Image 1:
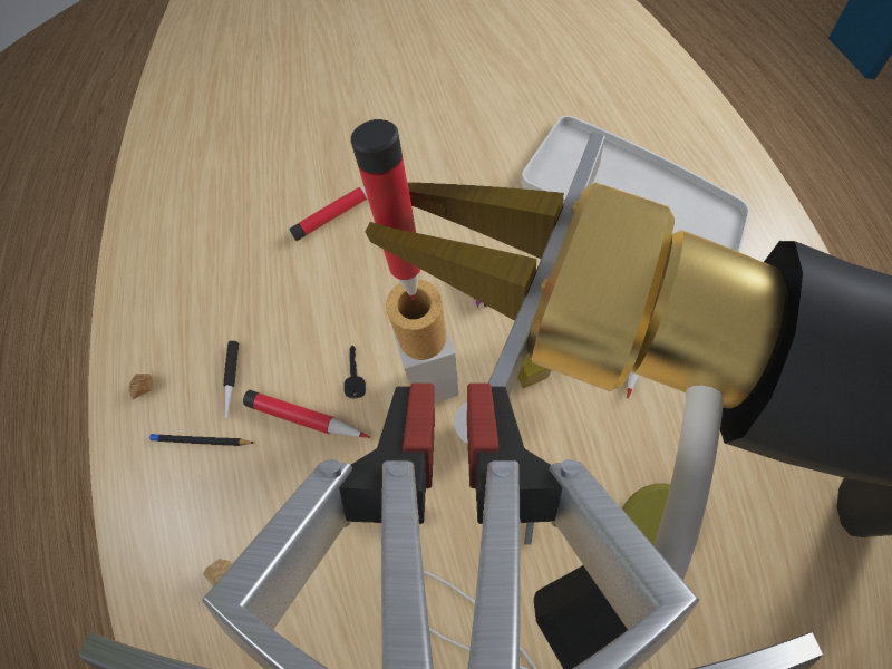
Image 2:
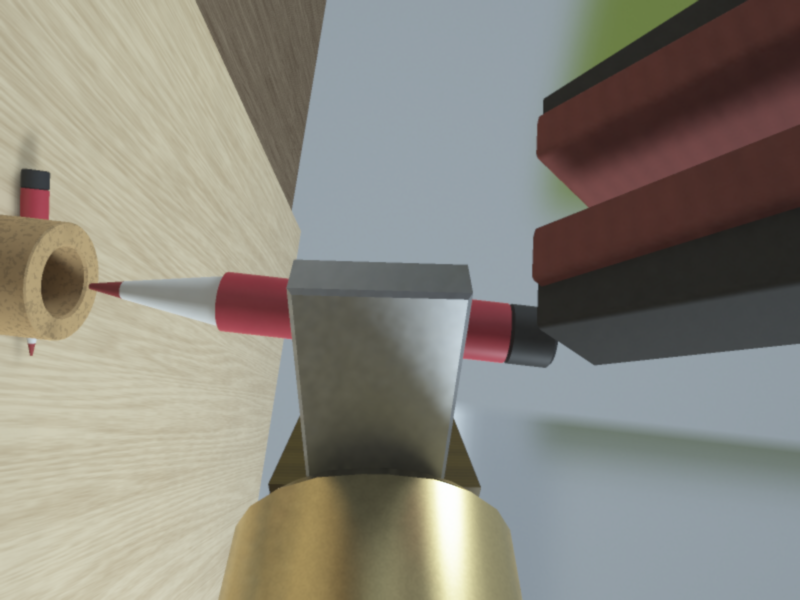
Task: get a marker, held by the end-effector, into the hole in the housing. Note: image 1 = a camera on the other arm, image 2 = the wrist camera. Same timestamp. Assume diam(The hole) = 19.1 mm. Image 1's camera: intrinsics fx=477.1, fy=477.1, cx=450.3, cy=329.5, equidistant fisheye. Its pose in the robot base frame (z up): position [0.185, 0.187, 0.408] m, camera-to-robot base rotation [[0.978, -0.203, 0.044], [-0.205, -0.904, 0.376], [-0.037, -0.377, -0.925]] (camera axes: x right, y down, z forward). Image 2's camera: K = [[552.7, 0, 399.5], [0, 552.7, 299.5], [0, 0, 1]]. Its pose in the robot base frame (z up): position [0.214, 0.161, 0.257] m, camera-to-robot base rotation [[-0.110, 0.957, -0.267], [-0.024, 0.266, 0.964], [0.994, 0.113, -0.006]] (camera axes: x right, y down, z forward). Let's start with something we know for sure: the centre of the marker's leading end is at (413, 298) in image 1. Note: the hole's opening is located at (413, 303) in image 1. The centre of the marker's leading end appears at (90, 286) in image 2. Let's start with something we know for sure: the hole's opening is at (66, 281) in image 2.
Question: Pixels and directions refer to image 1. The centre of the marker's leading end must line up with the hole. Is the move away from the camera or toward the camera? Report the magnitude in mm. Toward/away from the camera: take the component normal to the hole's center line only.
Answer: Away, 0.5 mm
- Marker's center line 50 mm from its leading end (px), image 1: (401, 250)
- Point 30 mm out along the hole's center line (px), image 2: (175, 294)
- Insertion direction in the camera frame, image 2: [-0.99, -0.11, 0.01]
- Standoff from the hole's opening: 7.1 mm
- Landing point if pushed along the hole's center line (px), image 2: (64, 283)
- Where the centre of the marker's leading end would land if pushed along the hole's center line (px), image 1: (415, 304)
